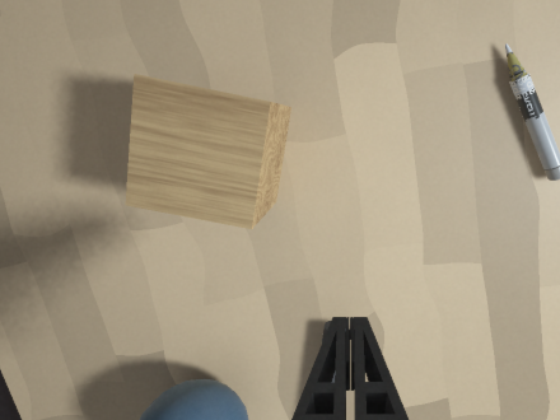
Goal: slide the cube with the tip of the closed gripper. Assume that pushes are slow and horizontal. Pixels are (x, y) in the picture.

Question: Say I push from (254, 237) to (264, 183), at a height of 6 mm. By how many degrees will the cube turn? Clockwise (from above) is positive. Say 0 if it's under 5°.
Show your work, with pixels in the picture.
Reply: In the picture, it goes mostly up.
The center of mass is at (218, 150). Projected to the push's height, it's at (232, 147).
The push's line passes right of the center of mass.
Pushing up, right of the center of mass, turns it counterclockwise.
Answer: -18
